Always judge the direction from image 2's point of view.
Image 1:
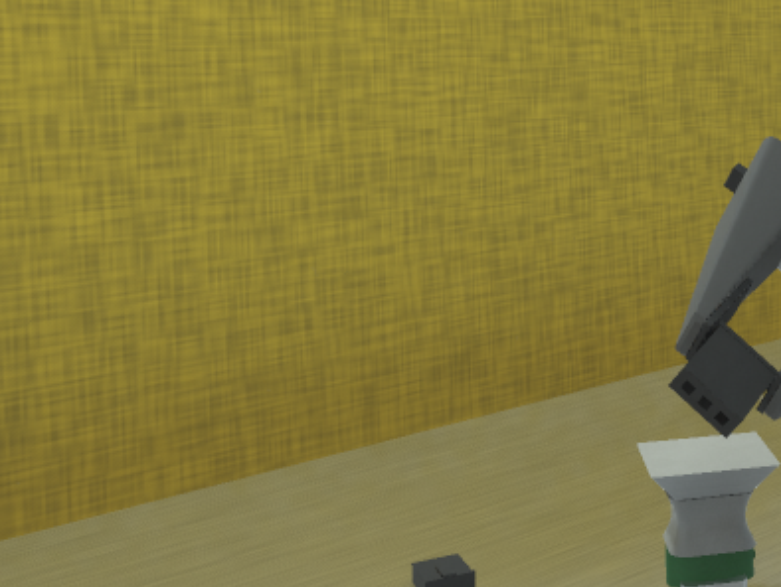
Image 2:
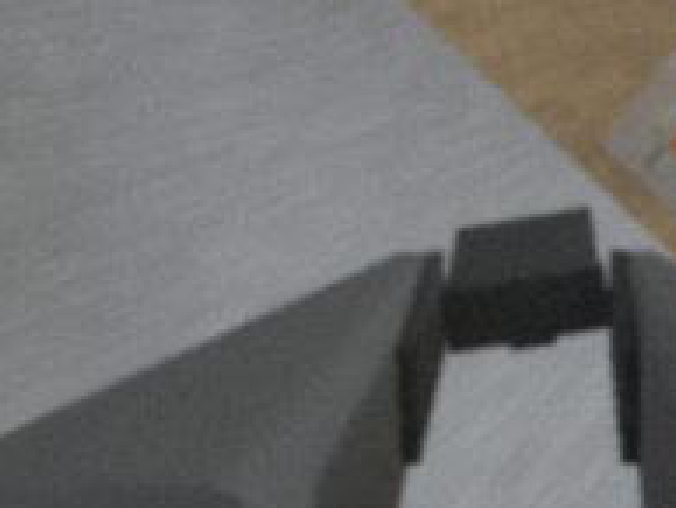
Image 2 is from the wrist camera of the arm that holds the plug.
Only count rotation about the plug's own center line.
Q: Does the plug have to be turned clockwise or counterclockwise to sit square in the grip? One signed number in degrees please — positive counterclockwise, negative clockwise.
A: -9
